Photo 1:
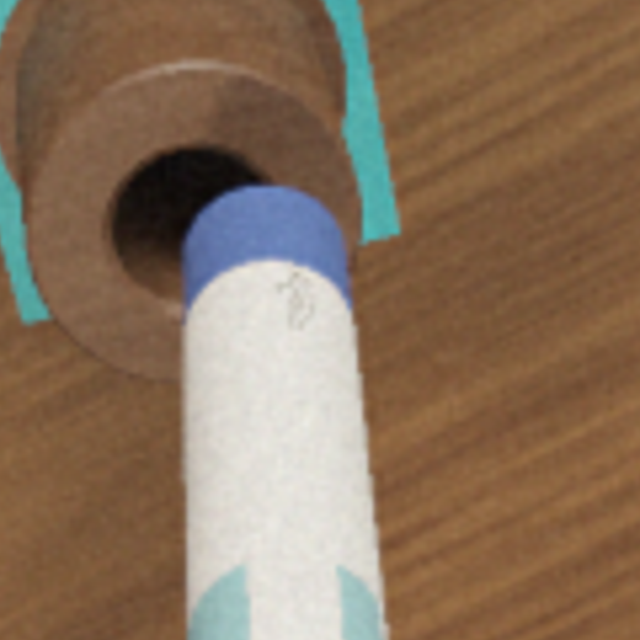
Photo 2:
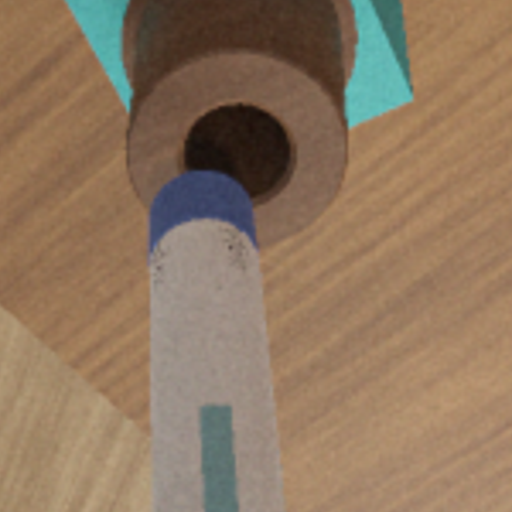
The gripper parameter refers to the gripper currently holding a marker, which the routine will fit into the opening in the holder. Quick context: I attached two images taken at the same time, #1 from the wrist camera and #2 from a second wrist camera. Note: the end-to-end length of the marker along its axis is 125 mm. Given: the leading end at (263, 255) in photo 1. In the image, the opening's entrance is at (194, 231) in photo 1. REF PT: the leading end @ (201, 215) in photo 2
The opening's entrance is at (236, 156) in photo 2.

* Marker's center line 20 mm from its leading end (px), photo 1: (272, 395)
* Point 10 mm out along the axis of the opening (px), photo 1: (204, 287)
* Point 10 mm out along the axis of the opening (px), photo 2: (235, 202)
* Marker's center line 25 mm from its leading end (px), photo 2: (207, 329)
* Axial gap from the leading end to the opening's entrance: 8.4 mm
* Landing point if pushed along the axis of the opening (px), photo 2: (202, 177)
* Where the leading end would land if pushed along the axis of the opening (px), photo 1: (253, 209)
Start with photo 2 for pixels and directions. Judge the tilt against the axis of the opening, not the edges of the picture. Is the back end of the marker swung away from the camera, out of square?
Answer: No
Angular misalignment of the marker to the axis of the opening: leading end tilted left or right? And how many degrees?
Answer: 3° left
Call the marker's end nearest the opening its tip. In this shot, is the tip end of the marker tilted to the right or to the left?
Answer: It's tilted to the left.
